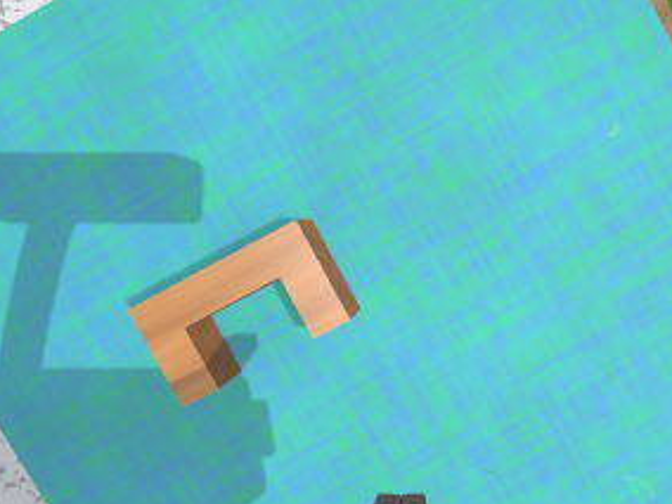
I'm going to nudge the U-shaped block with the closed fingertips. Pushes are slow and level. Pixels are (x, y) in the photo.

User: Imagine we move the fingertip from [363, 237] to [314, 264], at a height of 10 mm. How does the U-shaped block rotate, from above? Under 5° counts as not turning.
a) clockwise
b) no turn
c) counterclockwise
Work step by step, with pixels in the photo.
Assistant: In the photo, it goes mostly left.
The center of mass is at [244, 299]. Projected to the push's height, it's at [248, 298].
The push's line passes through the center of mass.
Pushing left, through the center of mass, slides it with almost no turn.
Answer: b
